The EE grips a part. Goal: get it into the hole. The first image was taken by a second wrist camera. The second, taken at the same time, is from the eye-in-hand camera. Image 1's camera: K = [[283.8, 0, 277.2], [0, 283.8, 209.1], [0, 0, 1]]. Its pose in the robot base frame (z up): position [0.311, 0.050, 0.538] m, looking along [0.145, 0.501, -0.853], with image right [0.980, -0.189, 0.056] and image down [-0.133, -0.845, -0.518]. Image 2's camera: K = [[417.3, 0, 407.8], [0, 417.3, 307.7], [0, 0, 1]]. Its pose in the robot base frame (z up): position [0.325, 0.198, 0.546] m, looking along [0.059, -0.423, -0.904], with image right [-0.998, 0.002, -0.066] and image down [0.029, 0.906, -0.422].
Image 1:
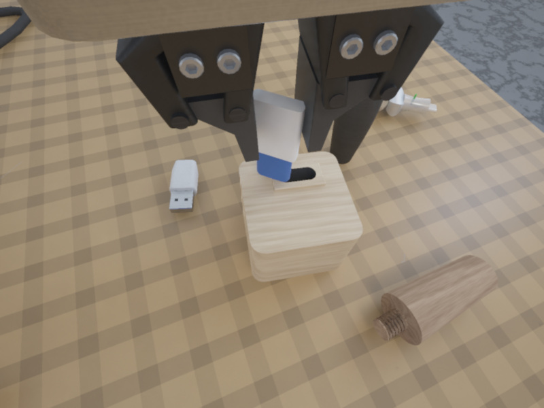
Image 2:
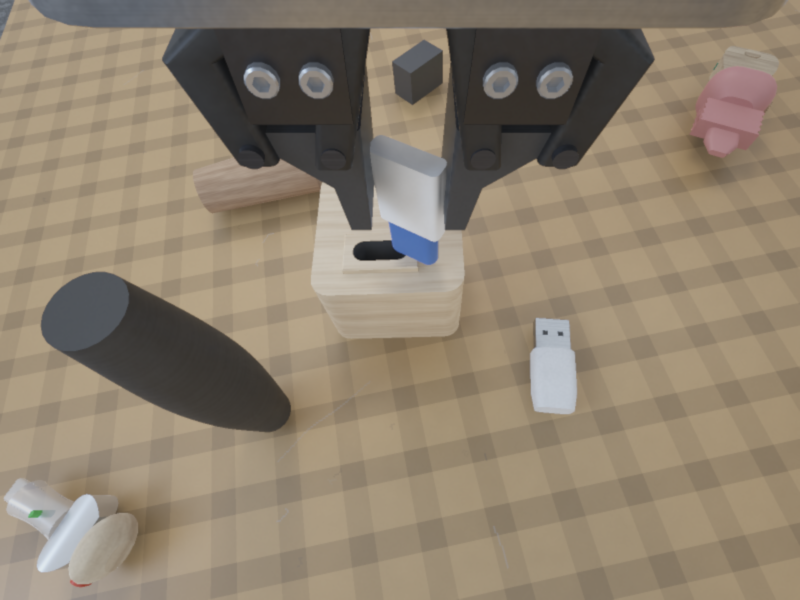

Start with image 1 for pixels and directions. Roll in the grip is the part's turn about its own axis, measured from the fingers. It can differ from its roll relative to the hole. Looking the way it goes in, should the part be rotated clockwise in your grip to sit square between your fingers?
No
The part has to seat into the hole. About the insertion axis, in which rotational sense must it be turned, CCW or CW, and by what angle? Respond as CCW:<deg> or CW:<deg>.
CCW:31
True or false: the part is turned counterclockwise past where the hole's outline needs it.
False
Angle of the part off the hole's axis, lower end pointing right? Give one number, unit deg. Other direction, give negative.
0
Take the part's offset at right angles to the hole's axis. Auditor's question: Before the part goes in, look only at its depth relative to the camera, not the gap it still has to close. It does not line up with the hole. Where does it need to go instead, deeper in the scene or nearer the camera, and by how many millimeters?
Deeper in the scene, 2.0 mm
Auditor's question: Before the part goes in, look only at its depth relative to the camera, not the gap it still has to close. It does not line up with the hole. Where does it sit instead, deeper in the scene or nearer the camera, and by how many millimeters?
Nearer the camera, 2.0 mm
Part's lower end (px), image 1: (273, 174)
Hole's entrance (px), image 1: (297, 174)
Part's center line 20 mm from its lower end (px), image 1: (275, 142)
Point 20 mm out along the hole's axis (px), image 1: (303, 143)
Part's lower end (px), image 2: (415, 251)
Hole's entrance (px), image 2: (380, 250)
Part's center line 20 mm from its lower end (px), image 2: (411, 210)
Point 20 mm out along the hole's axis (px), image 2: (370, 209)
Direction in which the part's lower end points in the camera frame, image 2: [0.07, 0.42, 0.90]
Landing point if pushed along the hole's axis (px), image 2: (415, 252)
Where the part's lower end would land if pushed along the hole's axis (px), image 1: (273, 175)
